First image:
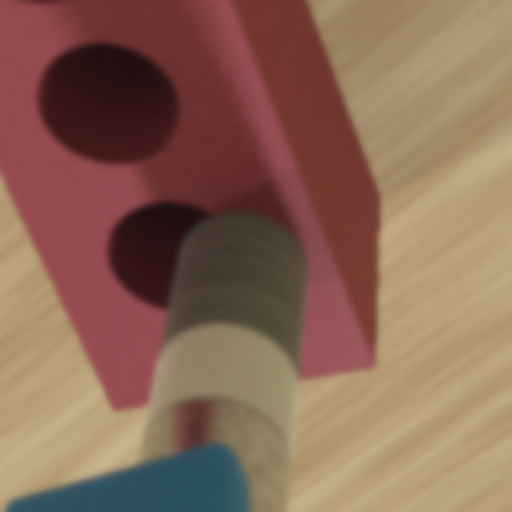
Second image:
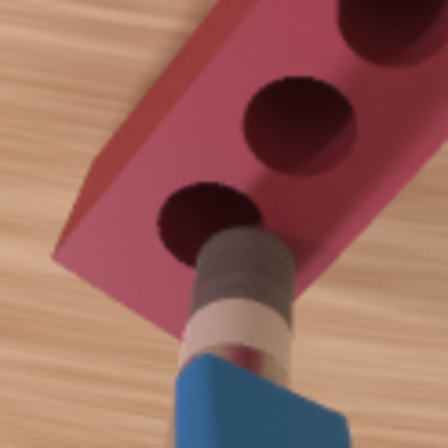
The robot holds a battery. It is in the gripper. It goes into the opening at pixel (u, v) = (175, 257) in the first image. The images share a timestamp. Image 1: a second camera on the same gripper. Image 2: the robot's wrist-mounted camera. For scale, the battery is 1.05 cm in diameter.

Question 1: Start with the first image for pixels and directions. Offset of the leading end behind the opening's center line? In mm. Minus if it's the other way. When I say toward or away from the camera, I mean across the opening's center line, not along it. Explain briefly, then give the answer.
The first image: leading end at x=243, y=262, opening at x=175, y=257
The second image: leading end at x=246, y=266, opening at x=211, y=228
Let g be the gap along the axis, d the offset away from the first image's camera, and s the offset to the right in the first image
s ≈ 5.6 mm
In the first image it looks -0.9 mm out along the axis: 0.67 g + 0.74 d - 0.02 s = -0.9
In the second image it looks 4.5 mm across the axis (right is positive): -0.78 d + 0.62 s = 4.5
Solving: g = 0.3 mm, d = -1.3 mm
So: -1.3

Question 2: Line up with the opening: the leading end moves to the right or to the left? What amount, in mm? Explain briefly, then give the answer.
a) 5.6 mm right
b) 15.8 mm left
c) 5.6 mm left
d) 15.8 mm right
Leading end at x=243, y=262, opening at x=175, y=257
Gap along the axis ≈ 0.4 mm
Pushed straight in, it lands at x=244, y=259
Its miss has a component of 68.1 px to the right
Scale that way ≈ 12.22 px/mm
Offset = 68.1 / 12.22 = 5.6 mm
So: c

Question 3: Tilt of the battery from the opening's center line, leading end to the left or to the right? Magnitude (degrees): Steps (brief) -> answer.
Leading end at x=243, y=262
10 mm back along its center line: x=231, y=348
If it were straight, that would be at x=230, y=353
The difference has a component of 0.0 px to the left
At about 13.32 px/mm, that's 0.0 / 13.32 = 0.0 mm
Its rear end leans asin(0.0 / 10) = 0° that way
So: 0 degrees

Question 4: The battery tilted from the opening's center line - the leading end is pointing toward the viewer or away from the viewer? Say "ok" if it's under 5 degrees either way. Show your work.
If it were straight, the battery would be seen about 42° from end-on
It's seen about 39° from end-on
Its rear end leans 42 - 39 = 3° toward the viewer, so its leading end points away from the viewer
So: ok
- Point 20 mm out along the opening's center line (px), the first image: x=135, y=452
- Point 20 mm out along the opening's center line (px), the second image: x=184, y=345
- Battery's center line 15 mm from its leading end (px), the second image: x=237, y=351
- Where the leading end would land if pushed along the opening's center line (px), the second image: x=246, y=264
